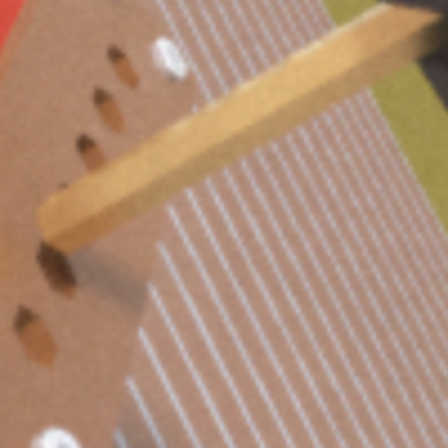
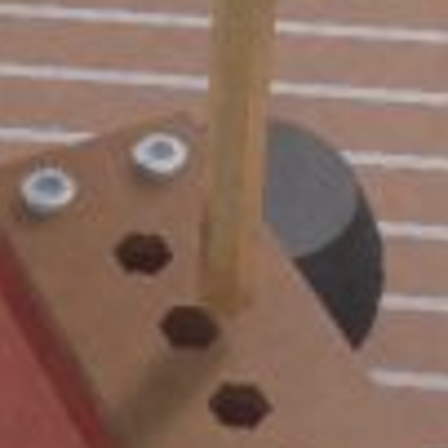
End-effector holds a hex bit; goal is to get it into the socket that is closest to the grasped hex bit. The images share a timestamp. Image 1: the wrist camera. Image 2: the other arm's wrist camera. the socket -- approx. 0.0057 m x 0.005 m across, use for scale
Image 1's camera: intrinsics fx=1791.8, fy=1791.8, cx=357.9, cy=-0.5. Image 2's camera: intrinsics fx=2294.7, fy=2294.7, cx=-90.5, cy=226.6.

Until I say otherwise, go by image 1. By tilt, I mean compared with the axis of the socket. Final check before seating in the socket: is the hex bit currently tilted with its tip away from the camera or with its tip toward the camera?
It is tilted with its tip 11° away from the camera.
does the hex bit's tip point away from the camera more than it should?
yes
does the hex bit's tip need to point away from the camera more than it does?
no
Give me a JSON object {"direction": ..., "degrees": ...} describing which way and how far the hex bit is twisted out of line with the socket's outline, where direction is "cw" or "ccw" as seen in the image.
{"direction": "cw", "degrees": 9}
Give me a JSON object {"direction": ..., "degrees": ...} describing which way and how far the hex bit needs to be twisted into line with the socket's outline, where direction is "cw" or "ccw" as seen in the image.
{"direction": "ccw", "degrees": 9}
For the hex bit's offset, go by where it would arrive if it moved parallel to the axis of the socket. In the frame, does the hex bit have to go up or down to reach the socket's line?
It has to go down in the frame.
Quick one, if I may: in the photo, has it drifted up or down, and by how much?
Up, 3.1 mm
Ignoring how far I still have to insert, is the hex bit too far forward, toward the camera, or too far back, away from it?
It's too far forward.
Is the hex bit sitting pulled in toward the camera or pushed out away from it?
Pulled in toward the camera, 0.9 mm.
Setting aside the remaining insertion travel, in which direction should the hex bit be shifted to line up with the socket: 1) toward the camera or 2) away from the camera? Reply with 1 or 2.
2
